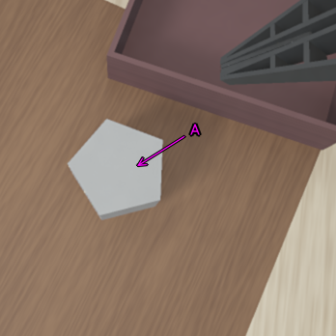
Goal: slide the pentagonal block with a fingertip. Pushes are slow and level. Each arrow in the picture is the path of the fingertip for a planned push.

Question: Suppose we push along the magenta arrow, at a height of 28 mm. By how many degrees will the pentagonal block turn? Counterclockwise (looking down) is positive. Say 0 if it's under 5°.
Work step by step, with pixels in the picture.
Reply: The push goes from (184, 136) to (138, 165).
In the picture, it goes mostly left.
The center of mass is at (119, 172).
The push's line passes through the center of mass.
Pushing left, through the center of mass, slides it with almost no turn.
Answer: 0
